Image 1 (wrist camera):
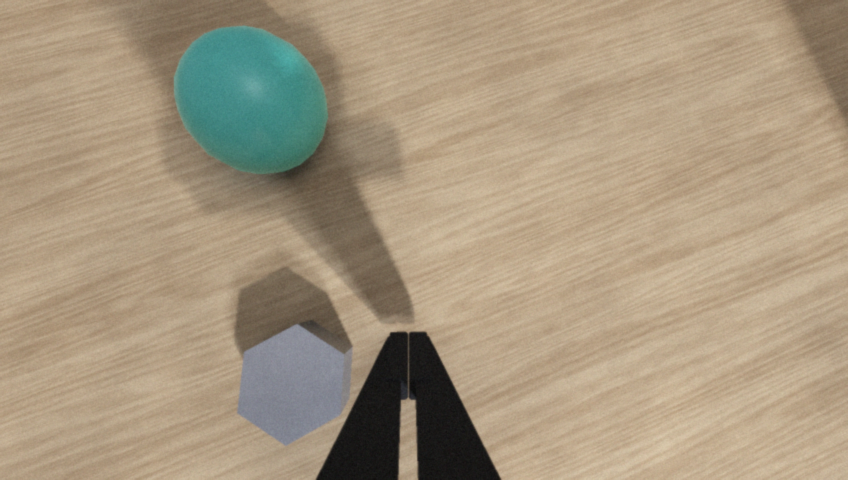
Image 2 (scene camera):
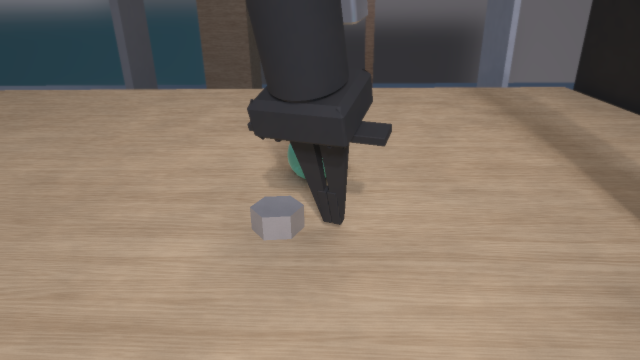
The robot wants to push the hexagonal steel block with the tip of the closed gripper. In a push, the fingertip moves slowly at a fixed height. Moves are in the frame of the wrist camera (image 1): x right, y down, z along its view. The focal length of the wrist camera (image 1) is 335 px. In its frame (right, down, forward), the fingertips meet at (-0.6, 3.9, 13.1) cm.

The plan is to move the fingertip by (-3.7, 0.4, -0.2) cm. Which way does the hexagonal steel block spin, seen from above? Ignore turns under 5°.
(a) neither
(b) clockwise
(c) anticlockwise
c

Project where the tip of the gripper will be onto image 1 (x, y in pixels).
(312, 351)
